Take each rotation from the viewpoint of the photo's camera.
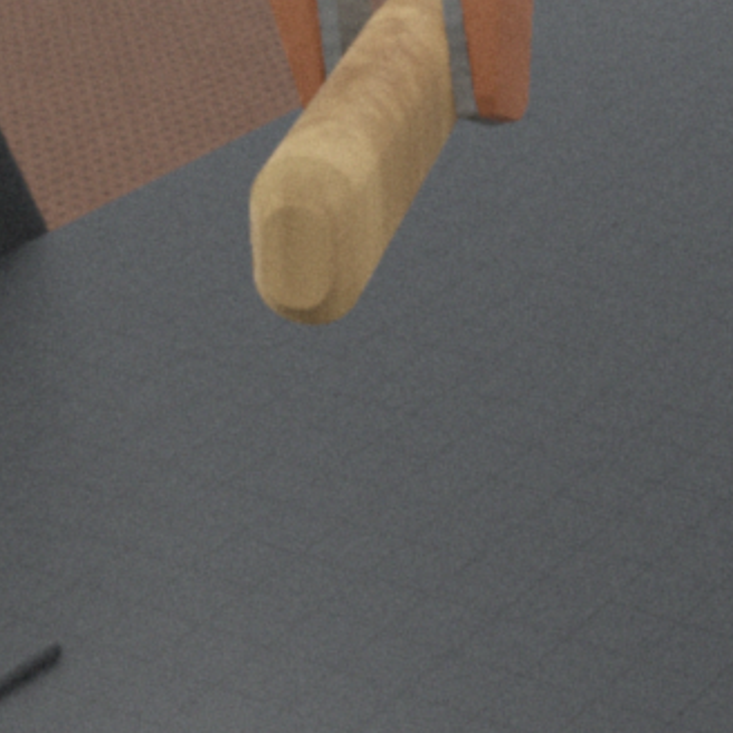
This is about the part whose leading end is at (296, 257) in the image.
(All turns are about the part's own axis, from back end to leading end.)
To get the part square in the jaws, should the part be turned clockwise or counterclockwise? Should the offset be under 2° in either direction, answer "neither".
counterclockwise

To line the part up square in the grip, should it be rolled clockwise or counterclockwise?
counterclockwise
